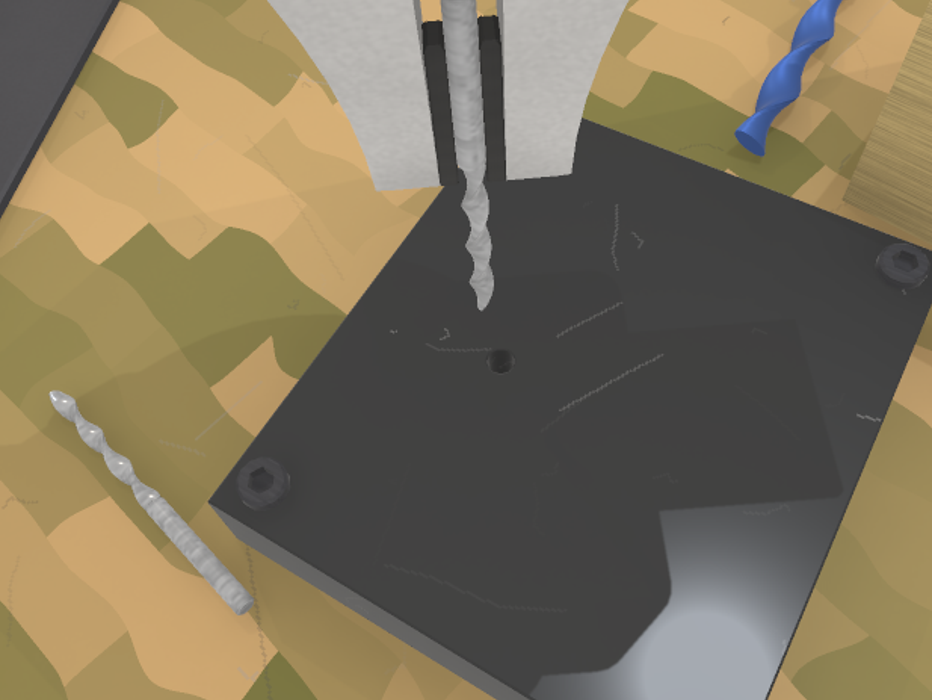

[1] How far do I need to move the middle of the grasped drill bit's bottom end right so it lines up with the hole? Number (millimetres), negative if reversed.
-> 1.8
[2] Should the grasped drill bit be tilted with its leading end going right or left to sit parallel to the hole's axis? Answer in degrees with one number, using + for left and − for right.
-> 0
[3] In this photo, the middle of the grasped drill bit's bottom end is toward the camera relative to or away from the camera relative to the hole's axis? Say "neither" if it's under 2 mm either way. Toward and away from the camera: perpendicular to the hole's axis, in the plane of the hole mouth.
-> neither
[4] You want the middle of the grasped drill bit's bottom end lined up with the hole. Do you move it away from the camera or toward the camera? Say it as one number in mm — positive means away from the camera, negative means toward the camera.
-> -1.4
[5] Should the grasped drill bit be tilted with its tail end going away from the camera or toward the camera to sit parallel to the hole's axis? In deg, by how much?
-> 0 degrees
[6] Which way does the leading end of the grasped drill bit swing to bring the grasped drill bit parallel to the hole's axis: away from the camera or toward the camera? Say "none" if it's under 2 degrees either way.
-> none
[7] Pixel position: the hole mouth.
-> (500, 360)
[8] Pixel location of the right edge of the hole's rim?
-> (514, 359)
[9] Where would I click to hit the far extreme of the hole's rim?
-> (499, 348)
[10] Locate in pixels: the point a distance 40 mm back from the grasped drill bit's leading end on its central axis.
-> (463, 64)
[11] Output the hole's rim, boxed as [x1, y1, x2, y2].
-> [487, 348, 514, 372]
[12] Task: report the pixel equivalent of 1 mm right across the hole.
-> 7.2
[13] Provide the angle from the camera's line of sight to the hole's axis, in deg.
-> 29 degrees
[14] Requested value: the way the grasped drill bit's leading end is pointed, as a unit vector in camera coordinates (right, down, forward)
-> [0.07, 0.52, 0.85]
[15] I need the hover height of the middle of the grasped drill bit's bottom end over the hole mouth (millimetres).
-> 13.5 mm
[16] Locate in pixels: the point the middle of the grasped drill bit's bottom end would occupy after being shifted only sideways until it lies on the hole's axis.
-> (497, 308)
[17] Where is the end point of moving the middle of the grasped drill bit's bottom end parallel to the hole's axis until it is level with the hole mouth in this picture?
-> (487, 352)
